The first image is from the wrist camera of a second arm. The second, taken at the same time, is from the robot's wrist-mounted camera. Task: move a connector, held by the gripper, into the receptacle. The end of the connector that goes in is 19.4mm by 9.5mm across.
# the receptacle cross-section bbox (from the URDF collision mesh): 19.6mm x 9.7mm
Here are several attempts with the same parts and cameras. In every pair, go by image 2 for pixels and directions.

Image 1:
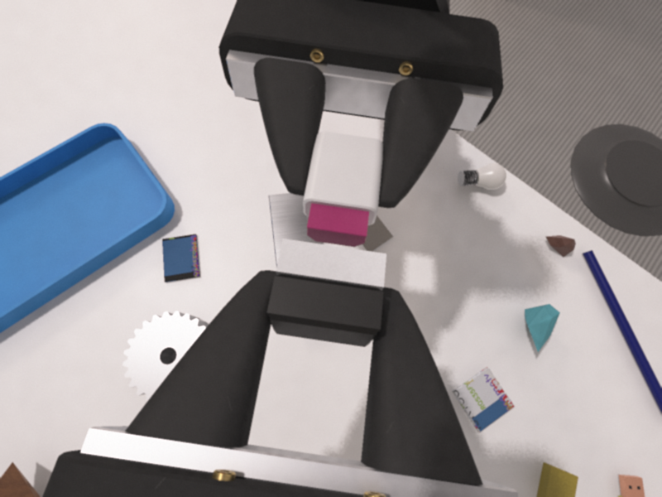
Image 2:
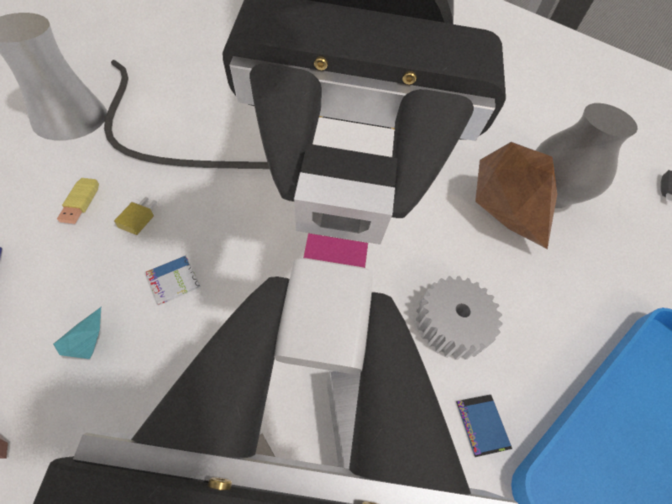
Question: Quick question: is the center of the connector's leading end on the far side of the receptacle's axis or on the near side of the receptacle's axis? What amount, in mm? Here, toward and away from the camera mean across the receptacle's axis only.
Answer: 0 mm

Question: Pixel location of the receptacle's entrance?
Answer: [340, 223]

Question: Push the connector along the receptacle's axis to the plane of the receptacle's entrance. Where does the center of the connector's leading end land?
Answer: [340, 223]

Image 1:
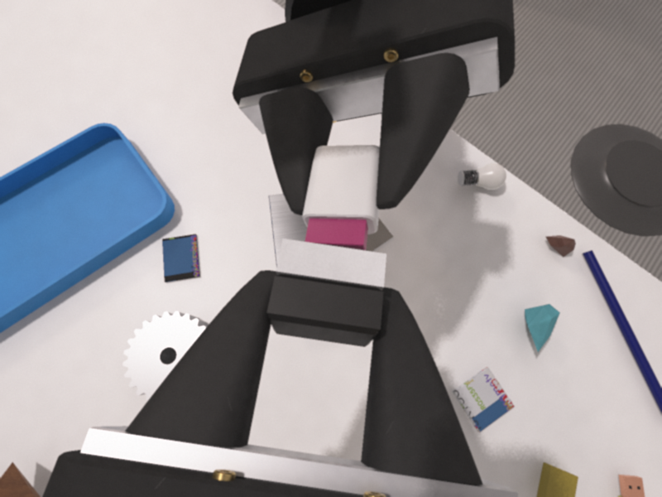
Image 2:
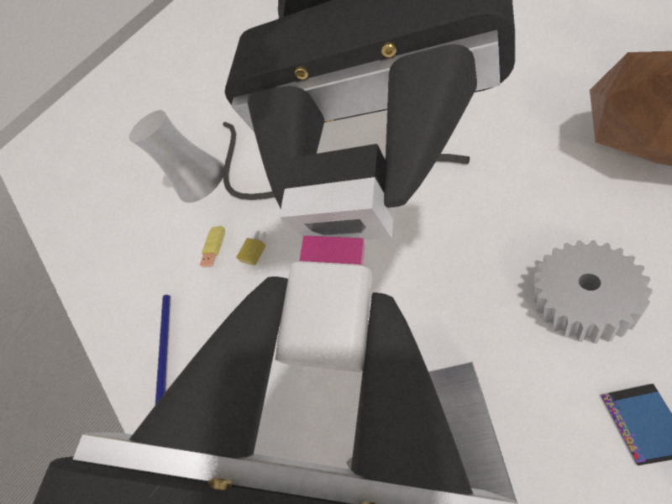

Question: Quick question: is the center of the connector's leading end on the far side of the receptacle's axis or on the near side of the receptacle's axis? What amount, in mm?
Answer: 2 mm to the far side

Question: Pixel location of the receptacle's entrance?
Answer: [336, 228]

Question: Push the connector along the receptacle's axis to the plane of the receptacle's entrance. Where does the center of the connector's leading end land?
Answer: [336, 230]

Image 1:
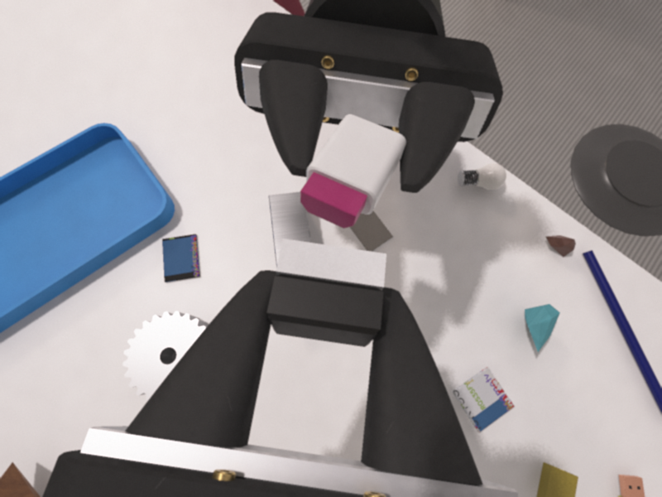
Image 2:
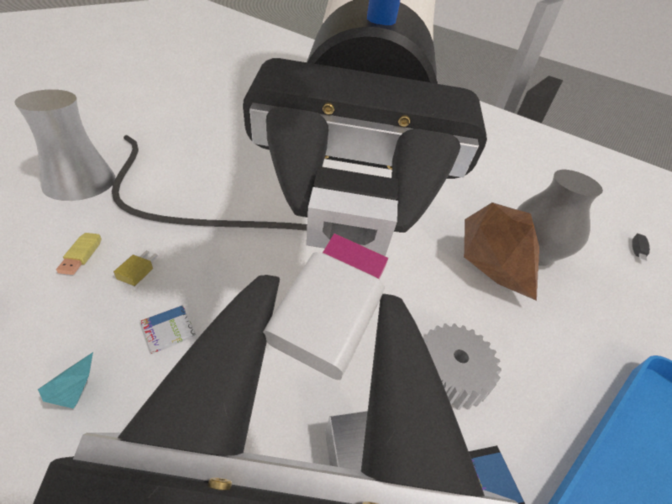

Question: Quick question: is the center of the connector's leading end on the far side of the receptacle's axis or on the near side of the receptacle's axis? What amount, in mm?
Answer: 7 mm to the near side

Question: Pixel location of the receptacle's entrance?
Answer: [348, 234]

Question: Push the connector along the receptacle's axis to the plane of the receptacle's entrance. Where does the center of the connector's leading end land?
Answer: [362, 223]

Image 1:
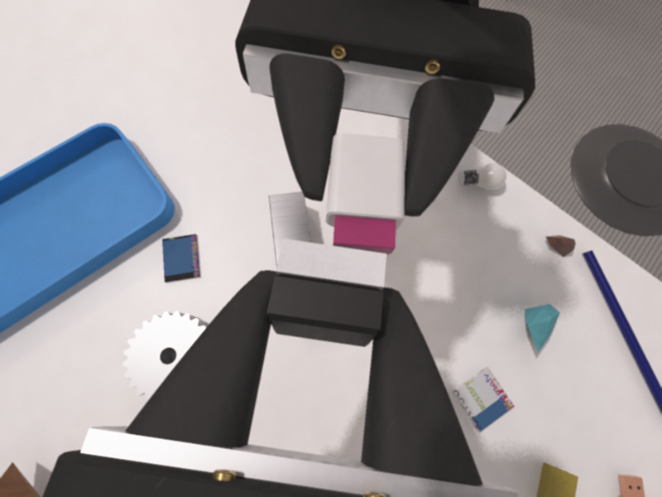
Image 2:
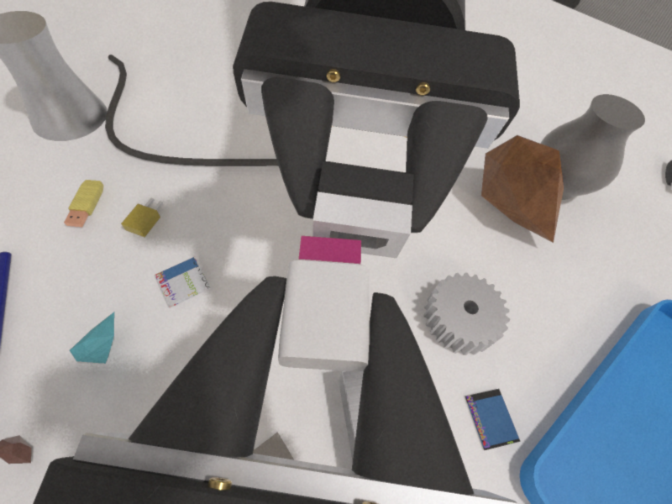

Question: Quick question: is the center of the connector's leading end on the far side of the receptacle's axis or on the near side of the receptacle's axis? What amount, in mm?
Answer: 2 mm to the near side

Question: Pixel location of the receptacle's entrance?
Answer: [358, 240]

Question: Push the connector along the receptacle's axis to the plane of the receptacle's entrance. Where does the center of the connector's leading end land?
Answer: [332, 234]

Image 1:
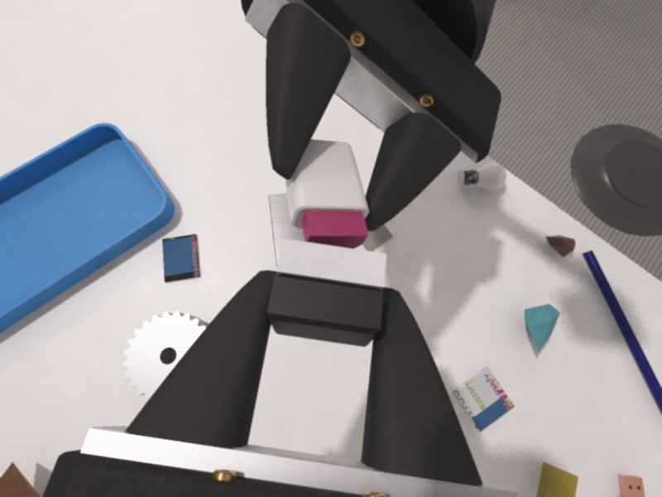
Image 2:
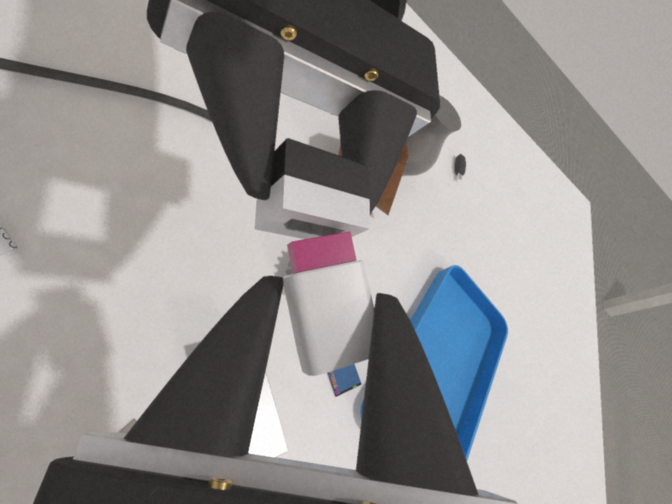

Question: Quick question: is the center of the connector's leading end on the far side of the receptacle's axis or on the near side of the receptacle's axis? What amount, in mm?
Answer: 3 mm to the near side

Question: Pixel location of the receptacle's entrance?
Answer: [312, 229]

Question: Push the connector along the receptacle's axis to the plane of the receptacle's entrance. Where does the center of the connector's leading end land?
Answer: [317, 225]
